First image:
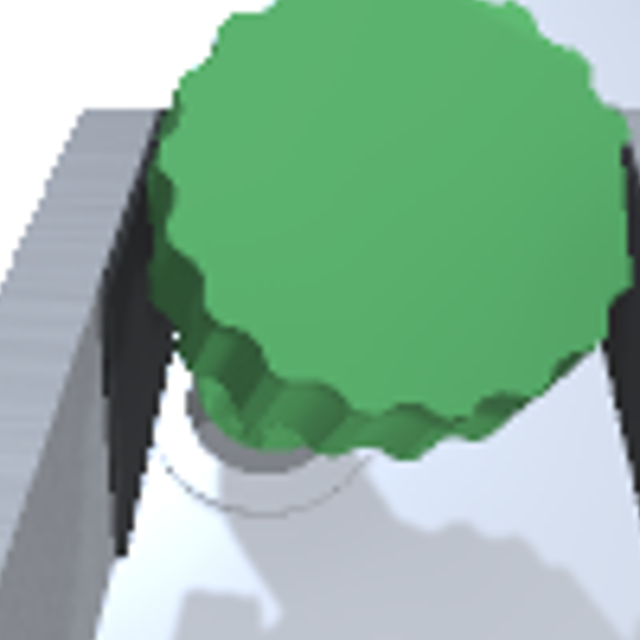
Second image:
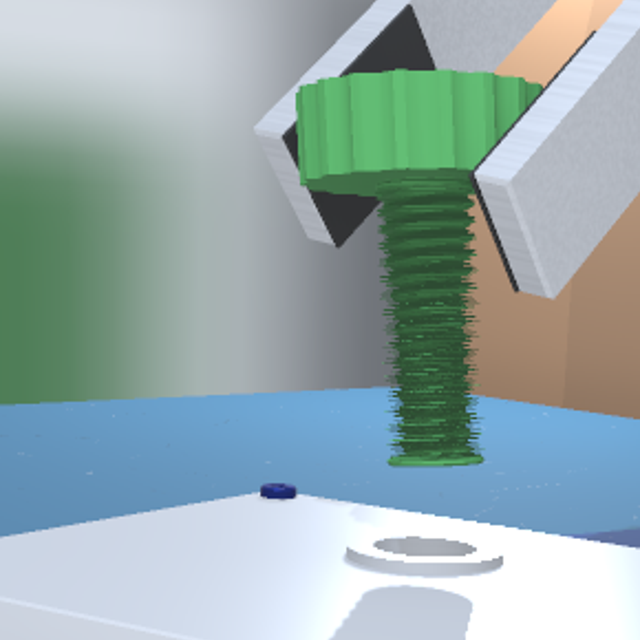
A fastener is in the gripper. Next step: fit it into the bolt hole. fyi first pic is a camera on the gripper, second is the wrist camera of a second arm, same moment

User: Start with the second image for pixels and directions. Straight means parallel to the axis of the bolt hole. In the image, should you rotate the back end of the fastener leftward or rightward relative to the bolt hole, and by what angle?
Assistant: Rightward, 5°

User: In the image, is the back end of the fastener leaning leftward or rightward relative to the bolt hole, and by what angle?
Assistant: Leftward, 5°

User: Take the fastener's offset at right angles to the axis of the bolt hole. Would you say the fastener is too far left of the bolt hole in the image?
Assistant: No

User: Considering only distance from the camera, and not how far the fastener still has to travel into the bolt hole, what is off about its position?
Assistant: It is too far from the camera

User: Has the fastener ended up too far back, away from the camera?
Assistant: Yes

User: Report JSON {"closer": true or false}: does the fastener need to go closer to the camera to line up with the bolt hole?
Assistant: {"closer": true}

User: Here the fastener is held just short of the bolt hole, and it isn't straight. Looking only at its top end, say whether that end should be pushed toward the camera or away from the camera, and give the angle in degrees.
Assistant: Toward the camera, 5°

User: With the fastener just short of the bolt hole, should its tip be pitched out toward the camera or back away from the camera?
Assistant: Back away from the camera
